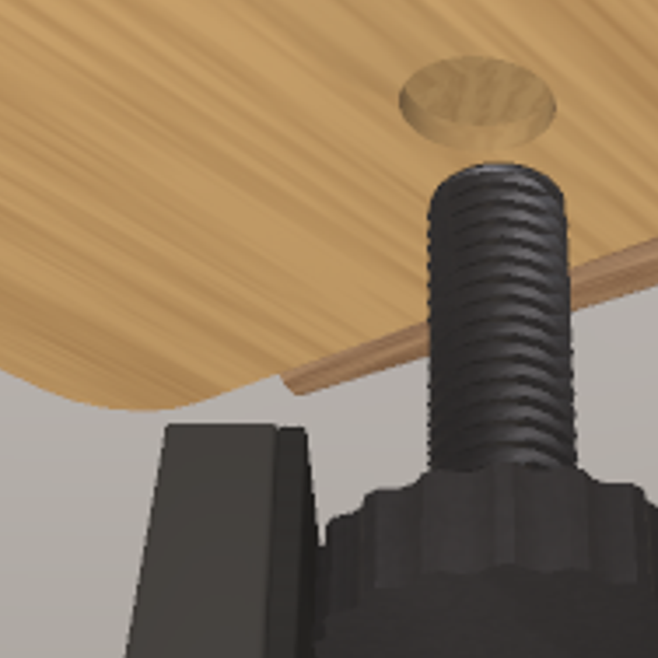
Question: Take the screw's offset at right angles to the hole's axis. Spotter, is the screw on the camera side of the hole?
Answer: No

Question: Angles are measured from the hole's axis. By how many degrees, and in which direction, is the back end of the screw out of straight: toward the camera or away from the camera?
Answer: 8°, toward the camera

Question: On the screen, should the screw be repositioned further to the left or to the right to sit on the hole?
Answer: It should be repositioned further to the left.

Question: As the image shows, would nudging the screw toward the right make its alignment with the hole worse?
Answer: Yes

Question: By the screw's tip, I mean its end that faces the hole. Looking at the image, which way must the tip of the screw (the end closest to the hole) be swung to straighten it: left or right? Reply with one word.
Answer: right

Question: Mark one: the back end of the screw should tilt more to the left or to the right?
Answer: left

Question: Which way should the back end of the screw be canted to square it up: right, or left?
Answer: It should be canted left.
